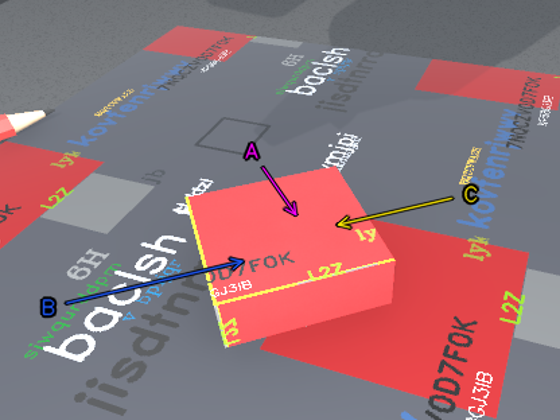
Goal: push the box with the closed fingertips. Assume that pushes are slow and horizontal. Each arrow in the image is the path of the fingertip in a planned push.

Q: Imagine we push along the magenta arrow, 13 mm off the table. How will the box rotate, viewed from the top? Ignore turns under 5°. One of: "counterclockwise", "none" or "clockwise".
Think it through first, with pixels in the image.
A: The push goes from (262, 167) to (295, 214).
In the image, it goes mostly down.
The center of mass is at (285, 248). Projected to the push's height, it's at (284, 242).
The push's line passes right of the center of mass.
Pushing down, right of the center of mass, turns it clockwise.
Answer: clockwise
